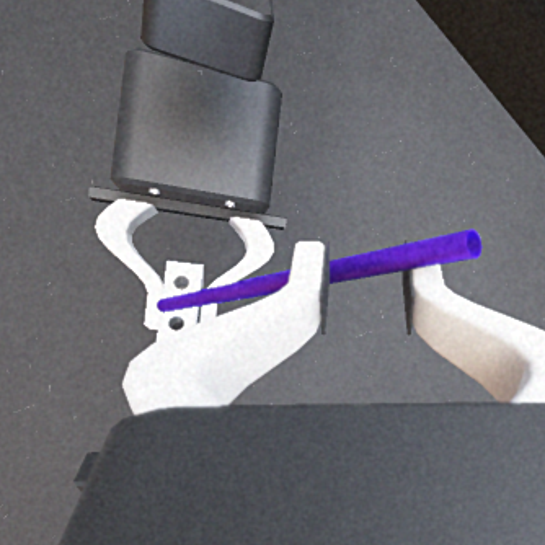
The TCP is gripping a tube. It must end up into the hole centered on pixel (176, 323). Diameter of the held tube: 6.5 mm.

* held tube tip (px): [163, 305]
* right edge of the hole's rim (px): [184, 323]
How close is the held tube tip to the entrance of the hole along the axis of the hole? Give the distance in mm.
Unclear from nearly end-on: probably 0 to 18 mm. A side view would settle it.
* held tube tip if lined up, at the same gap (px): [174, 320]
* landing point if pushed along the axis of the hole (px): [166, 309]
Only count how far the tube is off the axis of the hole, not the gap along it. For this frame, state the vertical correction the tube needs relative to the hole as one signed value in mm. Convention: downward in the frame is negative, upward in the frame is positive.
-6.4 mm
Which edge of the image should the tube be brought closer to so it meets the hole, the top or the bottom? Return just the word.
bottom
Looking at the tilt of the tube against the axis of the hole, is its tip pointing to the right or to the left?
left
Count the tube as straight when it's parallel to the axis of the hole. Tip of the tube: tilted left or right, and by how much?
Left by 27°
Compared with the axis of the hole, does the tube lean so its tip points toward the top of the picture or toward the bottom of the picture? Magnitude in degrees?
up, 1°
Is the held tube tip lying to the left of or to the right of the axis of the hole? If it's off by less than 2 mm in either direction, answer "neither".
left
